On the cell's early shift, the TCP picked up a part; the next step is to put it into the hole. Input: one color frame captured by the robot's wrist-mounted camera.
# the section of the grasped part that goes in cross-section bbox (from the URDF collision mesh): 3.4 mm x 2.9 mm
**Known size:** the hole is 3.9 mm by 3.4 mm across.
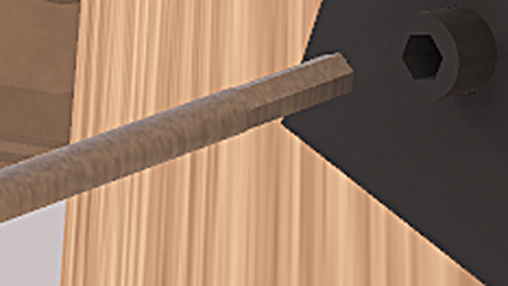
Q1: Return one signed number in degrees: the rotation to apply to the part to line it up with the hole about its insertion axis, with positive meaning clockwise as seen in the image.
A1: 5

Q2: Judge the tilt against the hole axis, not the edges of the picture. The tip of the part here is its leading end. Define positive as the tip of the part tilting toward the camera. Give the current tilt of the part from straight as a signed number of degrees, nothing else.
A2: 5

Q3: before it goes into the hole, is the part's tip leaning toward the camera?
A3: yes

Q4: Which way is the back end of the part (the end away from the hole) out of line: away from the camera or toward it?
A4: Away from the camera

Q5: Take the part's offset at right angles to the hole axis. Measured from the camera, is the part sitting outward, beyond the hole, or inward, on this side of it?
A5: Outward

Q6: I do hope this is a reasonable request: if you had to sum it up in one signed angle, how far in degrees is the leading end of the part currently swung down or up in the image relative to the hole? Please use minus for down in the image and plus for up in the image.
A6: +7°

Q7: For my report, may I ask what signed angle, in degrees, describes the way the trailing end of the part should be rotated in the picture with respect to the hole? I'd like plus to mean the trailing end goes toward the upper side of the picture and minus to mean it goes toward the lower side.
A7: +7°

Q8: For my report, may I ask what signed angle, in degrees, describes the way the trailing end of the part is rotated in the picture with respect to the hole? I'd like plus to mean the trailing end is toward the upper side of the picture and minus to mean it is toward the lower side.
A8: -7°
